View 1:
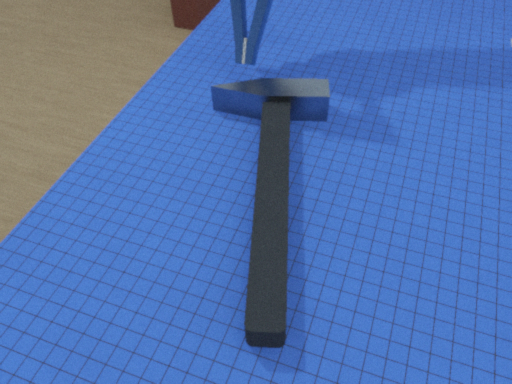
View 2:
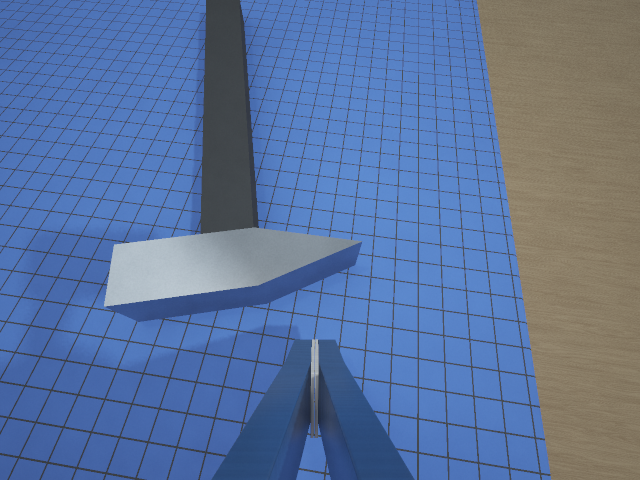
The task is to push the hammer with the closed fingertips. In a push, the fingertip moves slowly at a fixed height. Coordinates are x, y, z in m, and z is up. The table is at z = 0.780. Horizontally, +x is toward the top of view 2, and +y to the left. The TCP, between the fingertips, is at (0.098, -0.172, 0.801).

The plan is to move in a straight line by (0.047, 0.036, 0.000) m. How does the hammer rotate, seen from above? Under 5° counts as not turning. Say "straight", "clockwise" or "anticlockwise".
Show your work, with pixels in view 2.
The push goes from (314, 366) to (239, 258).
In view 2, it goes mostly up.
The center of mass is at (224, 244). Projected to the push's height, it's at (220, 237).
The push's line passes through the center of mass.
Pushing up, through the center of mass, slides it with almost no turn.
Answer: straight
